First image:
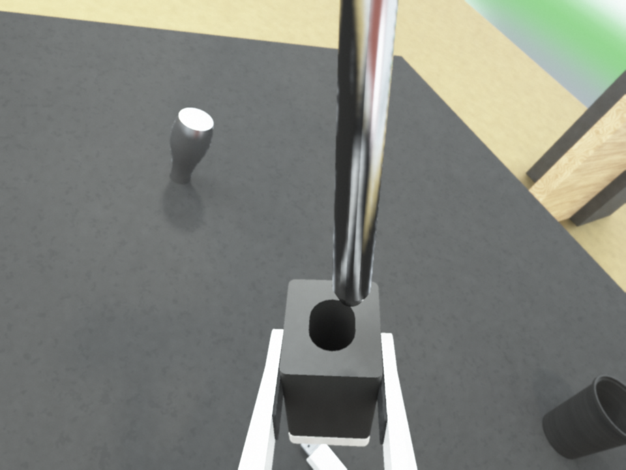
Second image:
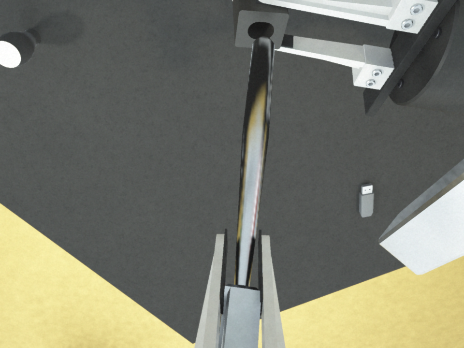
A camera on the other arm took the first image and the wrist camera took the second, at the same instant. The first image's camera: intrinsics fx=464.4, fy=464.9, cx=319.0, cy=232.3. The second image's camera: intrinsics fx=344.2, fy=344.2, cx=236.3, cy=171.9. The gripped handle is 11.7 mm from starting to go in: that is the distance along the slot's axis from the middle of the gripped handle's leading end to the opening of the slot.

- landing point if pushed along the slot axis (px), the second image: (262, 24)
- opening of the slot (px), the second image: (260, 31)
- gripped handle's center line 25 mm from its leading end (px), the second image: (260, 76)
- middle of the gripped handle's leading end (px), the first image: (350, 295)
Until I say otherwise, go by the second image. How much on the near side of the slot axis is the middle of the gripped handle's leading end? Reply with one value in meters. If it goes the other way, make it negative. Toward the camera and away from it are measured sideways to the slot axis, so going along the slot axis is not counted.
0.0036
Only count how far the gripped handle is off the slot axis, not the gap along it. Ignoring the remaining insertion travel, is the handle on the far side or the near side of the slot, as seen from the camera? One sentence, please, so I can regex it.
It is on the near side.
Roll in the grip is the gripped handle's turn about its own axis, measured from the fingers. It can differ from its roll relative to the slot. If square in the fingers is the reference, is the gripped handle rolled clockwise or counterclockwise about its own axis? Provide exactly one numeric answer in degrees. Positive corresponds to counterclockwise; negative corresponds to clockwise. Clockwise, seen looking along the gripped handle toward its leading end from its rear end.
-8
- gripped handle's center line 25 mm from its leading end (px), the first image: (356, 197)
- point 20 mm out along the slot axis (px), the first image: (333, 269)
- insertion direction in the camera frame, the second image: [-0.04, -0.87, 0.50]
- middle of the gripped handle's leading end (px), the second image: (264, 40)
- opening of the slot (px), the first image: (332, 324)
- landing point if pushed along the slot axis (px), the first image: (348, 325)
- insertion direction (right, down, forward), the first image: [0.01, 0.68, 0.73]
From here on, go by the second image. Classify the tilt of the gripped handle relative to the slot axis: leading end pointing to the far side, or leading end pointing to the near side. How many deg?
2 degrees to the far side
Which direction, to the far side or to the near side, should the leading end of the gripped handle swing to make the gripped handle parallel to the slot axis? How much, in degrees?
2 degrees to the near side
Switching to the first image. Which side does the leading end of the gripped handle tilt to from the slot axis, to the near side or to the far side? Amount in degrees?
8 degrees to the near side
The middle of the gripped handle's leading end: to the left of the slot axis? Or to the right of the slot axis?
right
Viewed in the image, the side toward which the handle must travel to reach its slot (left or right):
Left
